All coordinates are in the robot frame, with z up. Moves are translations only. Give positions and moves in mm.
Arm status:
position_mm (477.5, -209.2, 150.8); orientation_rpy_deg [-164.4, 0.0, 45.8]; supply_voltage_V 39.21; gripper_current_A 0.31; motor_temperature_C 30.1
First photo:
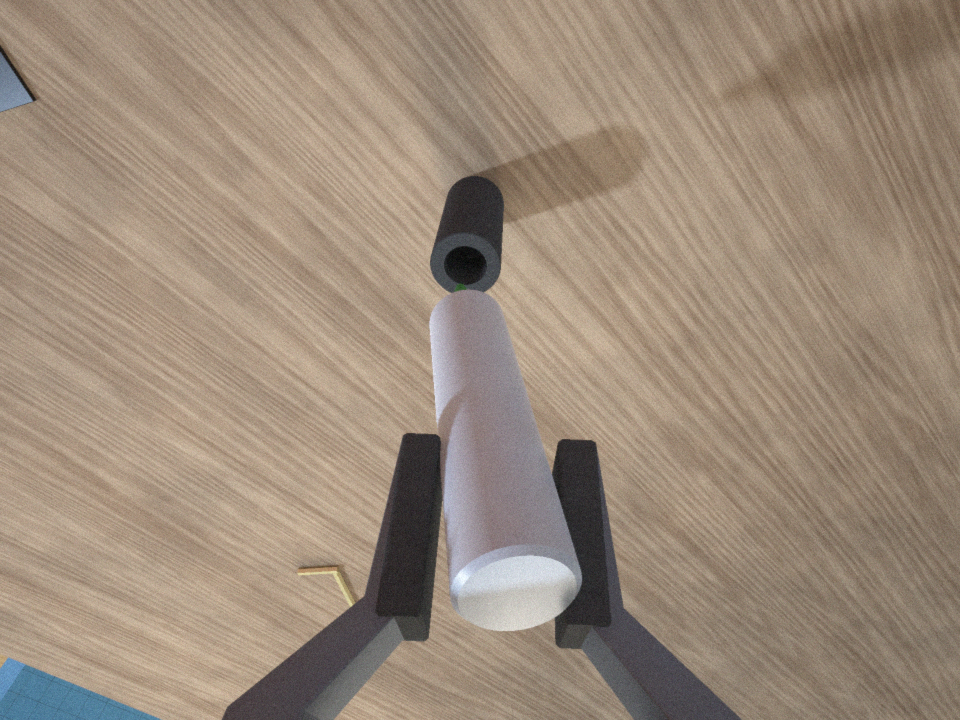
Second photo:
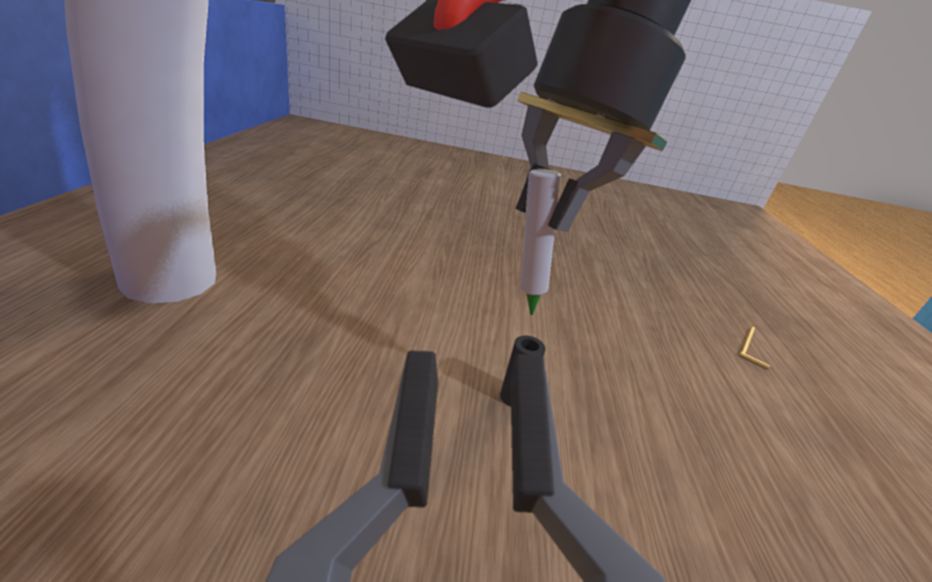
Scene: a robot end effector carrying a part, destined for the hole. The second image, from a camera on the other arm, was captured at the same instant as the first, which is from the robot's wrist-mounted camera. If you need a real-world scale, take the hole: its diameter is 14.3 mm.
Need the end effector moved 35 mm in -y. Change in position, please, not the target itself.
(0.0, -35.0, 0.0)
